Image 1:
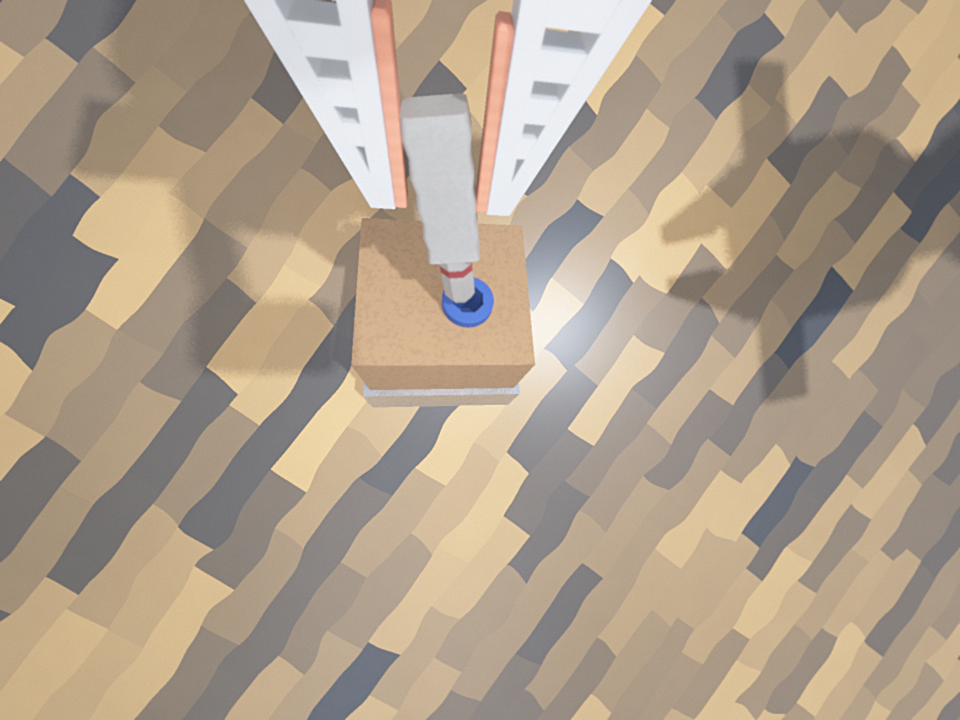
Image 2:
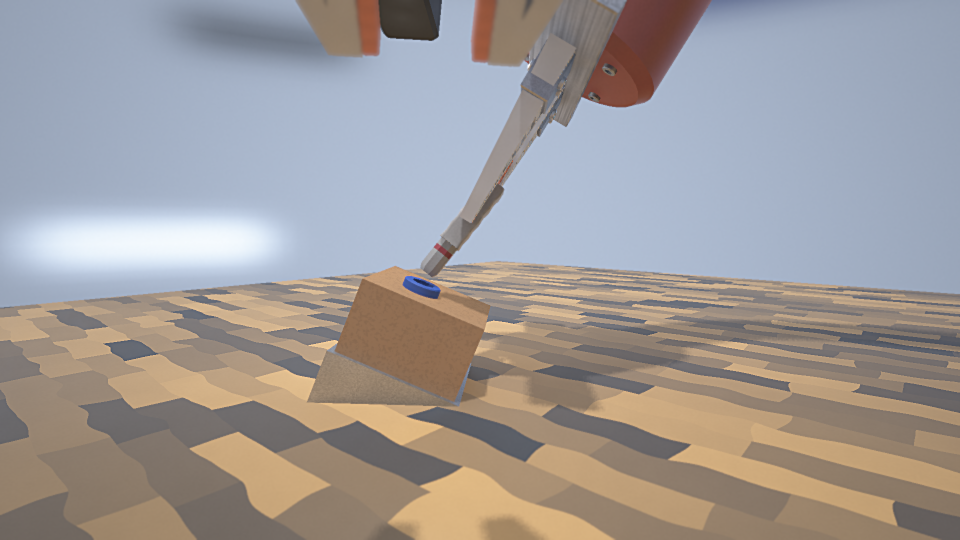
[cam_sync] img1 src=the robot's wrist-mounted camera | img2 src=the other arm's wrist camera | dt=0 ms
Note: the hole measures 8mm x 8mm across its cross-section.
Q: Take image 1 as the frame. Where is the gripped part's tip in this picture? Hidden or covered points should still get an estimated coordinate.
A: x=460, y=294
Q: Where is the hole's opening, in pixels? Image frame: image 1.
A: x=468, y=298
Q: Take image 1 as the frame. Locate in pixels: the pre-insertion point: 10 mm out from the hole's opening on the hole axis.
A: x=472, y=279
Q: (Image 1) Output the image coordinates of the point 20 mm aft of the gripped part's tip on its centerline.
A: x=451, y=227
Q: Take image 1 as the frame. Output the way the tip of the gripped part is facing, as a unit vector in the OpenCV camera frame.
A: [0.05, 0.55, 0.84]
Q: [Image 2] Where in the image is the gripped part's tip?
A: x=426, y=272
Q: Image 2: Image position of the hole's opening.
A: x=423, y=282
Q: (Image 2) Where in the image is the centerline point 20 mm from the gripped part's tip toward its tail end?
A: x=459, y=231
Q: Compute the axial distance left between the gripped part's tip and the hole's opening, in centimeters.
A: 0.36
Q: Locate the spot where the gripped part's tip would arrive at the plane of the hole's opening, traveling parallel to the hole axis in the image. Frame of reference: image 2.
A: x=422, y=281
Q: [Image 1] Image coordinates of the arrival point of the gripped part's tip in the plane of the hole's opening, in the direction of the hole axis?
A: x=459, y=300
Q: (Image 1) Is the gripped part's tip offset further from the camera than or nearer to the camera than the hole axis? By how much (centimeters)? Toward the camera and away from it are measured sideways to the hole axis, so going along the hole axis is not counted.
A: 0.12 cm nearer
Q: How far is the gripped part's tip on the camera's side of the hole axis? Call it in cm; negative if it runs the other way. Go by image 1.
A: 0.12
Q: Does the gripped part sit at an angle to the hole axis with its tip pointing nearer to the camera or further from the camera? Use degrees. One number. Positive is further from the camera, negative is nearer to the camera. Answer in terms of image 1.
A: -14
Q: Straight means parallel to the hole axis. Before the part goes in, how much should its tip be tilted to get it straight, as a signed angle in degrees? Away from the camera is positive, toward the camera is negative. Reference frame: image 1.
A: +14°
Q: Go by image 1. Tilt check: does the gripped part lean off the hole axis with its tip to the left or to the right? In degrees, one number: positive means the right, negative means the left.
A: 12
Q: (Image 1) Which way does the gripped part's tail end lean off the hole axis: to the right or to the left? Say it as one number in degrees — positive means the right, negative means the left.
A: -12
